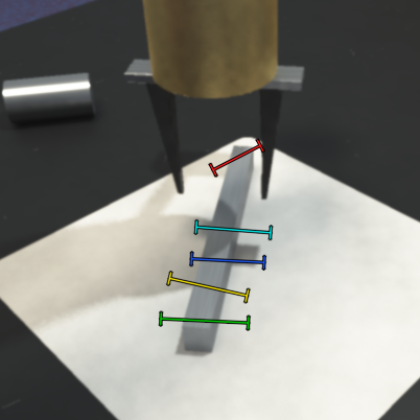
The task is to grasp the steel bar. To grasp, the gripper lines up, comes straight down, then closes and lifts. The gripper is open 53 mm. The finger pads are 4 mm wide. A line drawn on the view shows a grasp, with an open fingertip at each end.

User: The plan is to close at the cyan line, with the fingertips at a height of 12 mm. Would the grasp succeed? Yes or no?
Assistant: Yes
